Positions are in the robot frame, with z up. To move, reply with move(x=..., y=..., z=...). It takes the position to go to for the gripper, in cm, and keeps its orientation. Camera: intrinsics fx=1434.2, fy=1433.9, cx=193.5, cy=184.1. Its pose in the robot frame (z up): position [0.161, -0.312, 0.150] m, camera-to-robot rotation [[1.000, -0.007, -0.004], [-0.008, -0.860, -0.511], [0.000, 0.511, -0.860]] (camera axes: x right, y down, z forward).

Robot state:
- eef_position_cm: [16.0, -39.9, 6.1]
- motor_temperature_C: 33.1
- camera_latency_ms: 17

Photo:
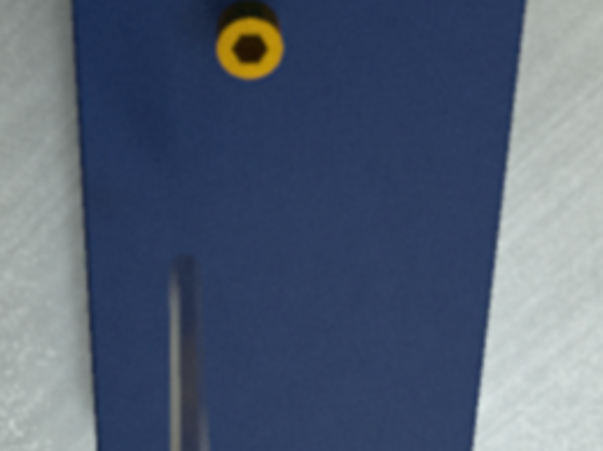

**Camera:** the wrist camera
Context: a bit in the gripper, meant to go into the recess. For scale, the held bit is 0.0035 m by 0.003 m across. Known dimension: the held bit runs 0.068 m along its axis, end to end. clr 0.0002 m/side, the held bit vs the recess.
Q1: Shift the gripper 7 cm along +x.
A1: move(x=23.0, y=-39.9, z=6.1)

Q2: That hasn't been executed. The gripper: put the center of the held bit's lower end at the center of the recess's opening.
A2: move(x=16.7, y=-37.6, z=5.7)
